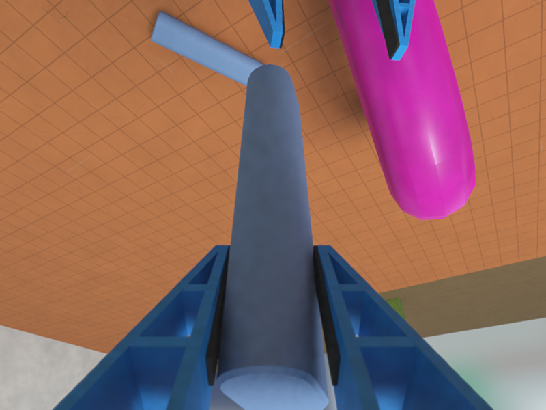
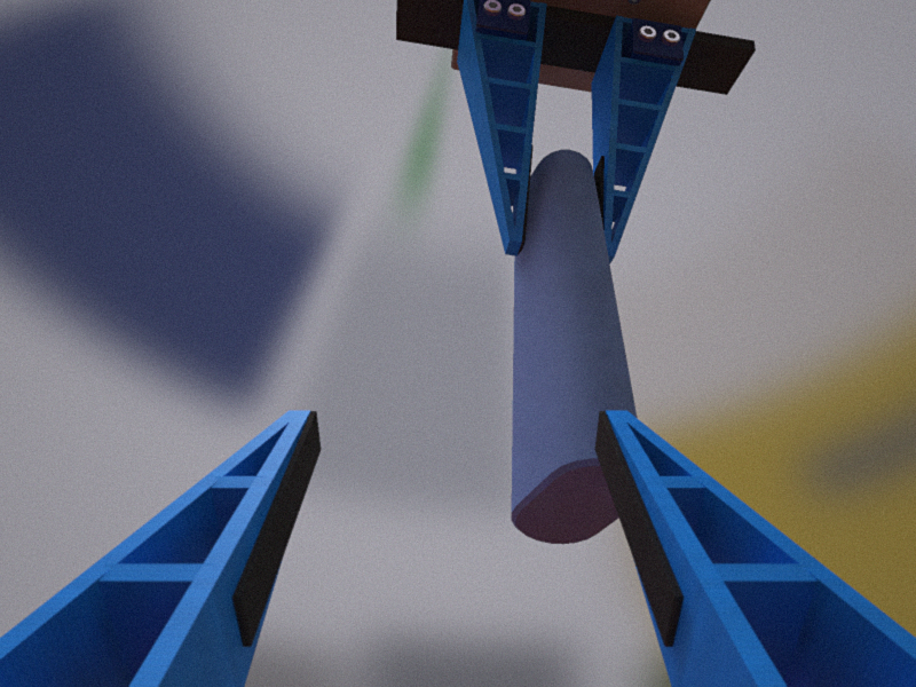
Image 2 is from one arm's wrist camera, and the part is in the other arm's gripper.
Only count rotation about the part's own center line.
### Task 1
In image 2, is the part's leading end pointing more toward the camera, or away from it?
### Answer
Toward
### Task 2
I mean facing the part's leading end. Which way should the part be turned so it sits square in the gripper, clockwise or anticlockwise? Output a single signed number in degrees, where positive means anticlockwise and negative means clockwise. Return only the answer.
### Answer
17
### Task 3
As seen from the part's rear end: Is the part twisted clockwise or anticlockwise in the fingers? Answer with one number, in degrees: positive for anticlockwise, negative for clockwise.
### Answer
17
